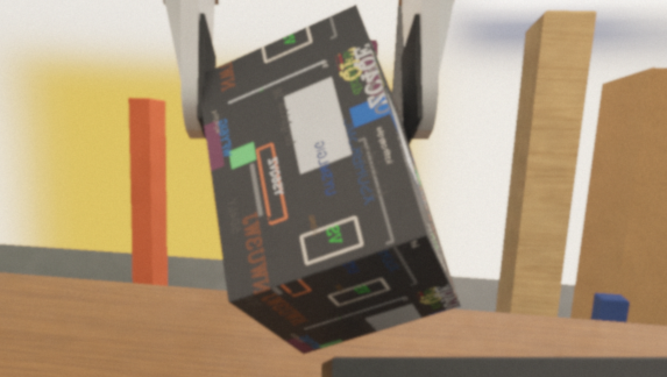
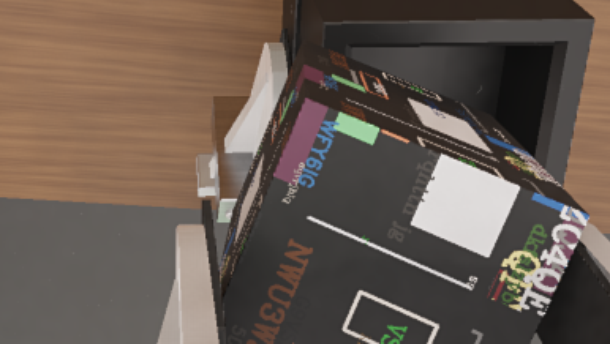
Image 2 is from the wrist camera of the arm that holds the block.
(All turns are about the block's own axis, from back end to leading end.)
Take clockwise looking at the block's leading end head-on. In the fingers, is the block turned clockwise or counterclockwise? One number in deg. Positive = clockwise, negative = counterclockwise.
-22
